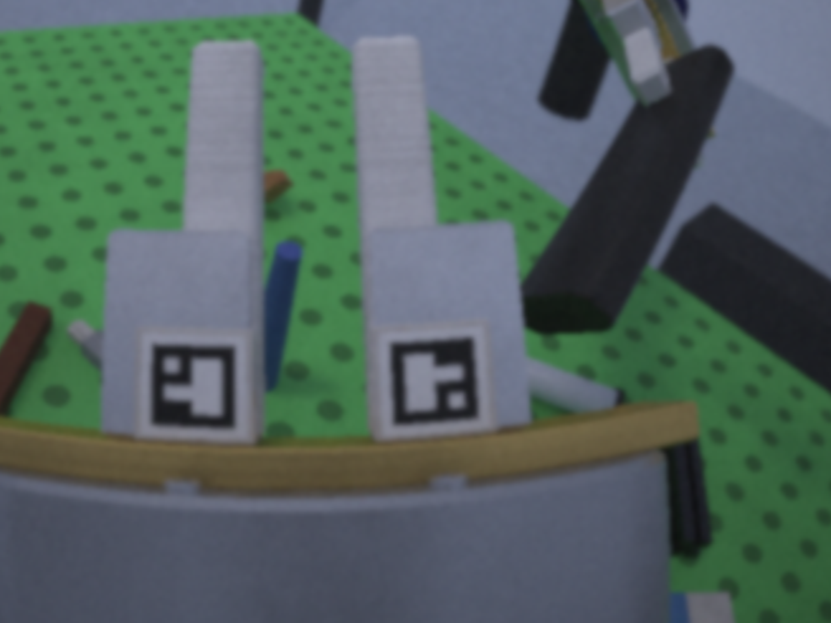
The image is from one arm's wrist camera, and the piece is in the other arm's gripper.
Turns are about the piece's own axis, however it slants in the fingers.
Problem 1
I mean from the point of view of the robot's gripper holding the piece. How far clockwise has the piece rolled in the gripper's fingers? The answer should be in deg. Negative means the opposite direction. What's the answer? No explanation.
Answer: 13

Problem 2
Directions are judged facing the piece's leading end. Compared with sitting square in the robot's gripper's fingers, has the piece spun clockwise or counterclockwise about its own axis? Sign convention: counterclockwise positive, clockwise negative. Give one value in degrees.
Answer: 13

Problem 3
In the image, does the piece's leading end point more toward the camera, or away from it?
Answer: toward

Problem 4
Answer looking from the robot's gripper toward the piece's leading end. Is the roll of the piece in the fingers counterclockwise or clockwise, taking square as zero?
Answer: clockwise

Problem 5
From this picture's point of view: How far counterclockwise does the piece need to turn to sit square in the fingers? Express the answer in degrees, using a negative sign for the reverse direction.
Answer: -13
